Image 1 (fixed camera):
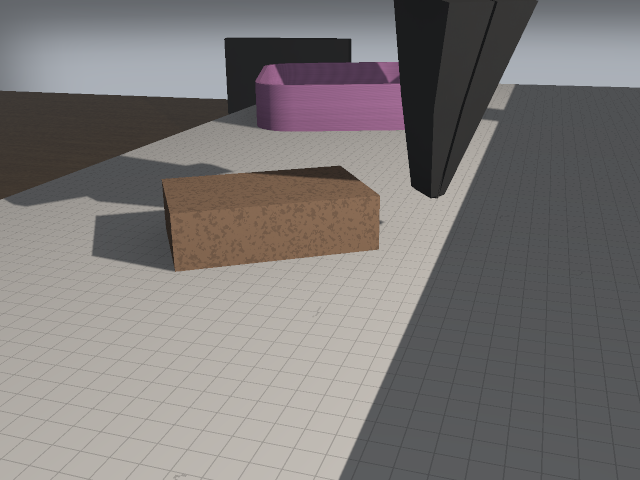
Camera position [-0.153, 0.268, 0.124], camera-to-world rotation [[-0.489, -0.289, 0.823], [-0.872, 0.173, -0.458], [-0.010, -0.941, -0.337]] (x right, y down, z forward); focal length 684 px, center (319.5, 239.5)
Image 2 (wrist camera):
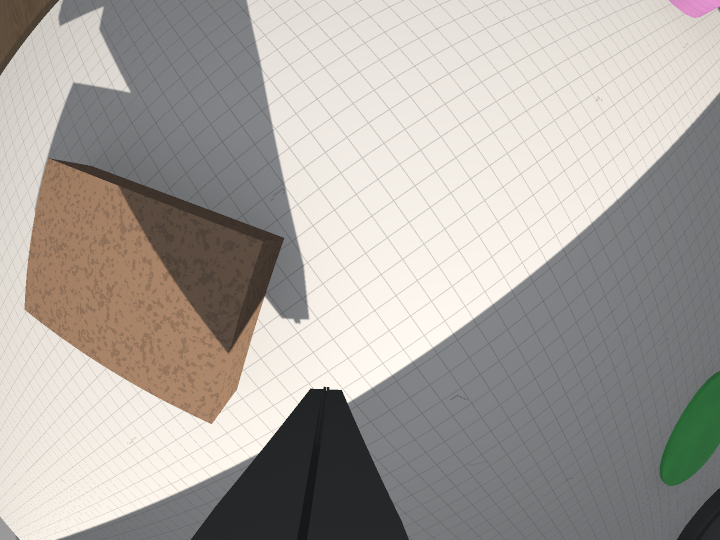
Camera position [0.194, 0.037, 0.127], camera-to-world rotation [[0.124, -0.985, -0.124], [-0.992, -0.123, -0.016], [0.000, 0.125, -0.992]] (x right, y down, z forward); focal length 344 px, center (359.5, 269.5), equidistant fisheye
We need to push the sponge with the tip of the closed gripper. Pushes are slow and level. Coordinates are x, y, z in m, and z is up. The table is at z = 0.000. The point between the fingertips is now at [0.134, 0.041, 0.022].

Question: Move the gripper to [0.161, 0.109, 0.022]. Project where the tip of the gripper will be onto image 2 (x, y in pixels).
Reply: [150, 300]

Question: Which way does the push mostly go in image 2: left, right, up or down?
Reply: left

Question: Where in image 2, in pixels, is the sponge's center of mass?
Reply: [131, 277]

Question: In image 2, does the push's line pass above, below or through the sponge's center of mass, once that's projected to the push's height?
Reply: Through it

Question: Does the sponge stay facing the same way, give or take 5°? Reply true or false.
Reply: true
